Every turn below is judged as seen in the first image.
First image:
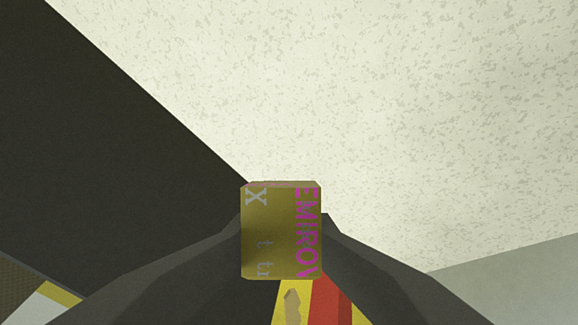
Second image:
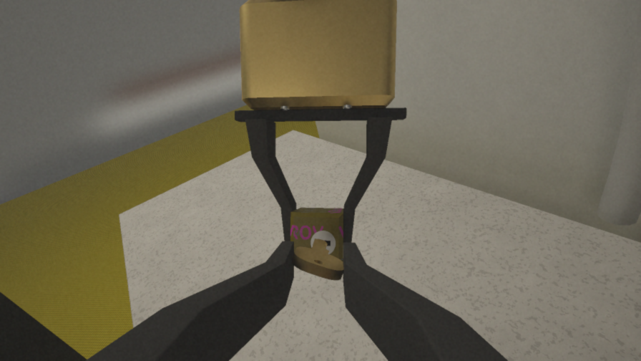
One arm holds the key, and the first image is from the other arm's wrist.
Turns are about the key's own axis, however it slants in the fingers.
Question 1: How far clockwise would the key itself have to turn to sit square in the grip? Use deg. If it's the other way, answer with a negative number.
+17
